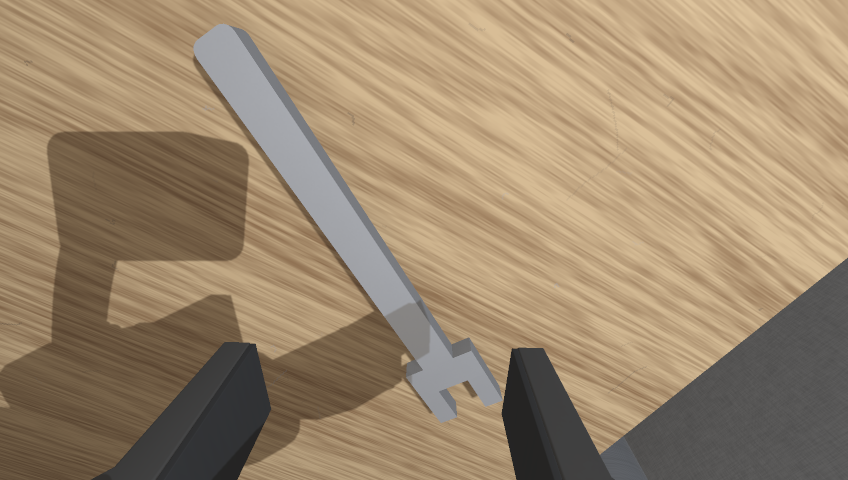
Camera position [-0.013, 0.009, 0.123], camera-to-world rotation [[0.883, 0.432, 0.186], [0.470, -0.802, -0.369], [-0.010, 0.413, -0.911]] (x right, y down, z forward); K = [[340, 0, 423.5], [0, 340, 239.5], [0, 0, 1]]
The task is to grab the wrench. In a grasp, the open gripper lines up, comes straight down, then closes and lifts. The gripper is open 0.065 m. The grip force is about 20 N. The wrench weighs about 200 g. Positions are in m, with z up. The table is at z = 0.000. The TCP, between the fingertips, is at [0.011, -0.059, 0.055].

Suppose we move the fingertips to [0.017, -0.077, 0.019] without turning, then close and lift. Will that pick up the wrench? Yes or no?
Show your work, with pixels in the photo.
Open fingertips: [307, 339] and [474, 342]
Their height above the table: 0.019 m
Way in: clear.
Between the pads: nothing. They close 0.010 m short of it.
Answer: No

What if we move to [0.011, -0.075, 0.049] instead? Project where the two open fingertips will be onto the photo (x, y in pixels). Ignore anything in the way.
[257, 396] and [472, 400]

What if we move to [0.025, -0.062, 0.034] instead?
[328, 347] and [522, 351]
